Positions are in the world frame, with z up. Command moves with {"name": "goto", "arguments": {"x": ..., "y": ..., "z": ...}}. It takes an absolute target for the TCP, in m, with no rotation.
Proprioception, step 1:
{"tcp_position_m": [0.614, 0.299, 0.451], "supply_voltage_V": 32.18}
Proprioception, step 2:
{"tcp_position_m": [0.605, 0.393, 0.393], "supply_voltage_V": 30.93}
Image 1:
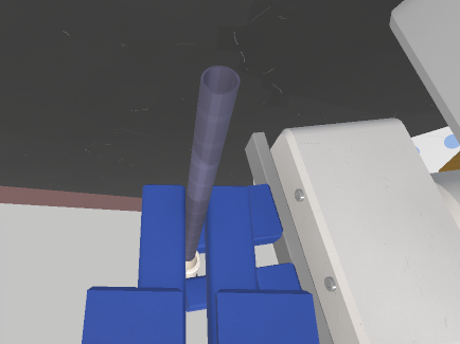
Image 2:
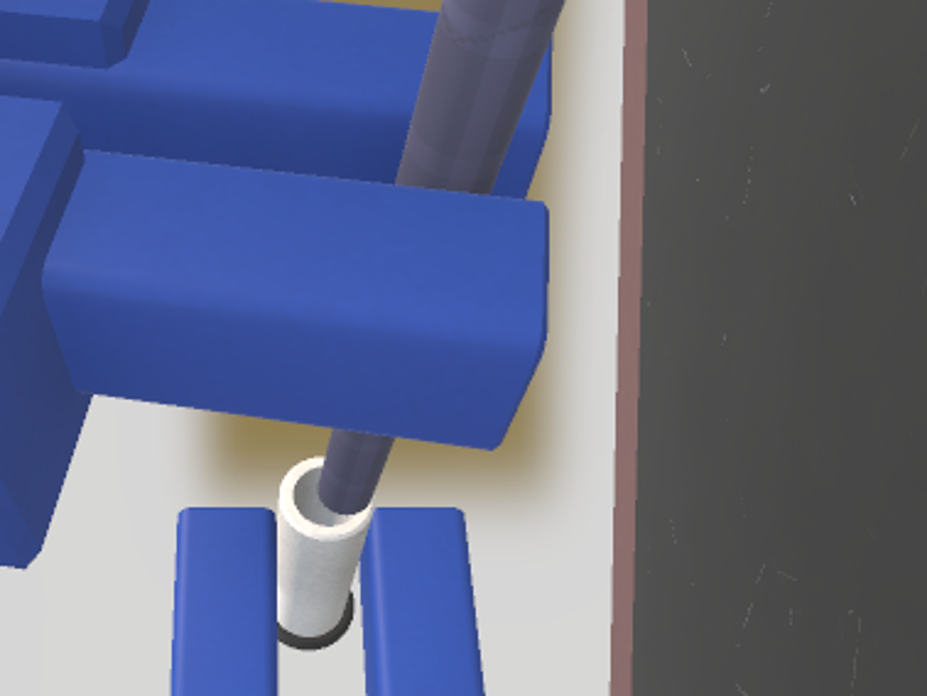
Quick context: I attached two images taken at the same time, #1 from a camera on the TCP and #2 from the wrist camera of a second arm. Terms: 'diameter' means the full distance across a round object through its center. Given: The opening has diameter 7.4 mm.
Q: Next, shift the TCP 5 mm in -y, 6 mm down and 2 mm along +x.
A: {"name": "goto", "arguments": {"x": 0.607, "y": 0.388, "z": 0.387}}
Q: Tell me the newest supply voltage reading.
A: 30.93 V
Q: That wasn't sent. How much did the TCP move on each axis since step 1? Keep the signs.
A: [-0.009, 0.094, -0.058]
